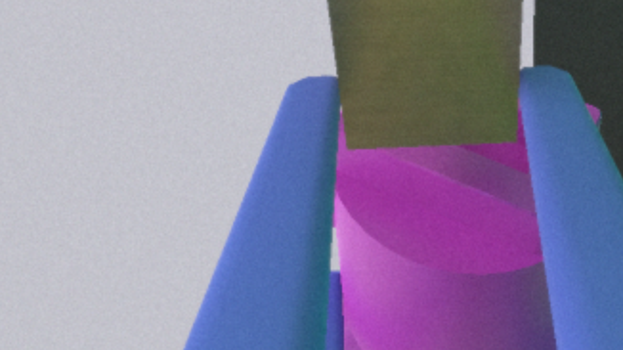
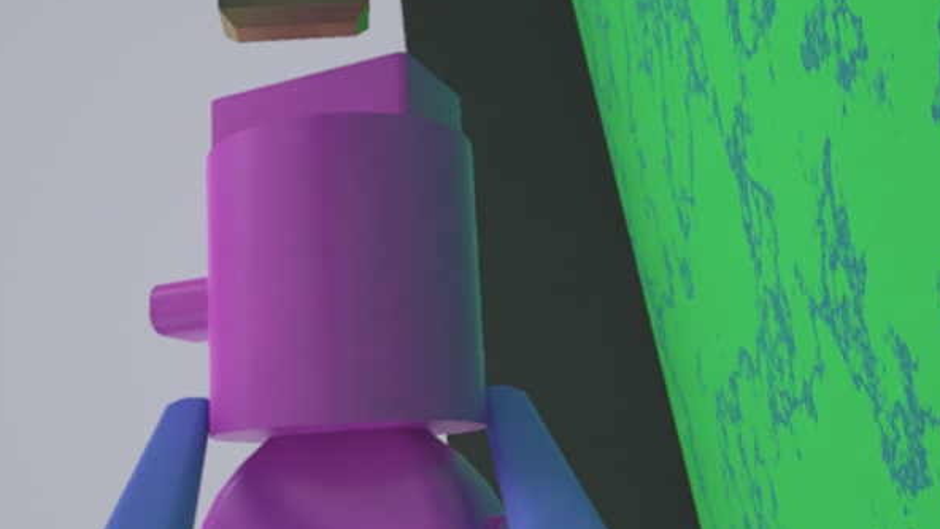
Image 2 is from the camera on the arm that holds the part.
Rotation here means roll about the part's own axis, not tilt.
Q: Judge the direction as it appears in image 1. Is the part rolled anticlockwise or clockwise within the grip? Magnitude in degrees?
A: Clockwise, 29°
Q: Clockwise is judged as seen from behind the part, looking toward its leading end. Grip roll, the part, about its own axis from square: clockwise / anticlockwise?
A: Anticlockwise
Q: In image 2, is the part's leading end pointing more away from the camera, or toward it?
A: Away
